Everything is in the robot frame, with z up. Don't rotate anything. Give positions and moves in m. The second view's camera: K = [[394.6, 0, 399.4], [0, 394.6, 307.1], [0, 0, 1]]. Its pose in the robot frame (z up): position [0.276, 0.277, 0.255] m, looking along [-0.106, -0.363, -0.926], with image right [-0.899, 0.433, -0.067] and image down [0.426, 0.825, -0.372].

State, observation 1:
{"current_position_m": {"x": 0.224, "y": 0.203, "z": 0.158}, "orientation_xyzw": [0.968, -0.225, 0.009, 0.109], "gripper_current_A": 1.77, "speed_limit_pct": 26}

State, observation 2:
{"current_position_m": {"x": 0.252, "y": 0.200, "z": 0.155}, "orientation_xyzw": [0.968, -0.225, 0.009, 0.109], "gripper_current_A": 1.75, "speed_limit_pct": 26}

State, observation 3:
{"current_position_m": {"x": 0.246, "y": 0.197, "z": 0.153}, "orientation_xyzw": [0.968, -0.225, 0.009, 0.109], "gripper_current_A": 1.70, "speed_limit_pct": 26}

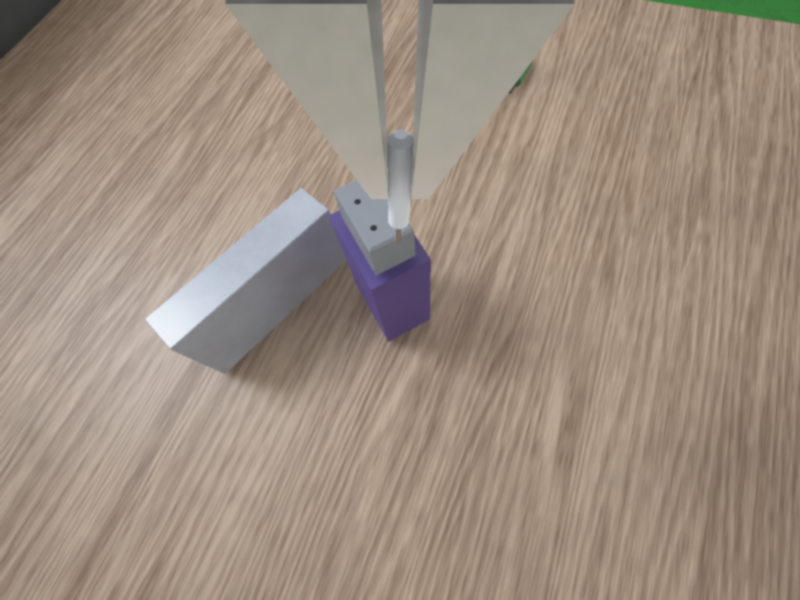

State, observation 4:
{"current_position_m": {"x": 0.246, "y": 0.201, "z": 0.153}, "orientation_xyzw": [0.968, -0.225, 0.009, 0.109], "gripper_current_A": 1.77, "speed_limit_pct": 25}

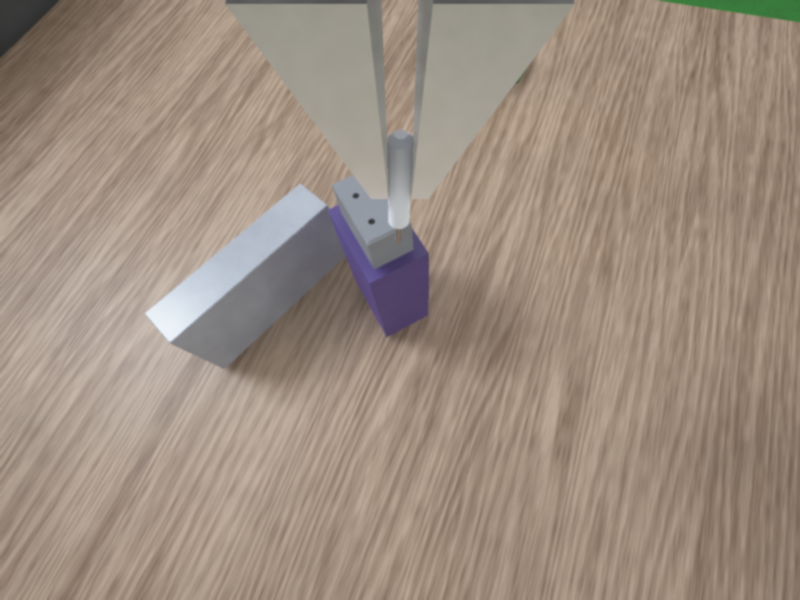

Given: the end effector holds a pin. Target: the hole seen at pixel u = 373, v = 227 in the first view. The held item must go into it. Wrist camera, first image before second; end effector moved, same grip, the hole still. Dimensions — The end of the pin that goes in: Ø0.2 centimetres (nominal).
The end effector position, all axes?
{"x": 0.246, "y": 0.201, "z": 0.153}
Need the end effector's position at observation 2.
{"x": 0.252, "y": 0.200, "z": 0.155}
